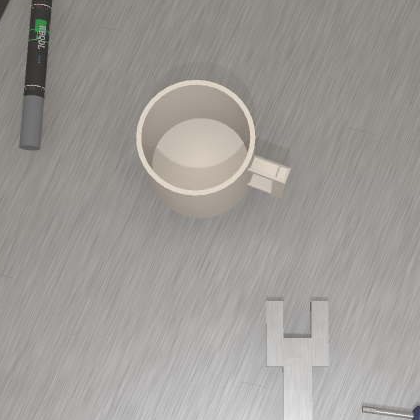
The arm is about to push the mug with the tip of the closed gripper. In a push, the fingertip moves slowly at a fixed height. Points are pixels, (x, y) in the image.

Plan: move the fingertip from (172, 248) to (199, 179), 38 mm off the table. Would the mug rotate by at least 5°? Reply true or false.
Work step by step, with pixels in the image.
In the image, it goes mostly up.
The center of mass is at (206, 157).
The push's line passes through the center of mass.
Pushing up, through the center of mass, slides it with almost no turn.
Answer: false
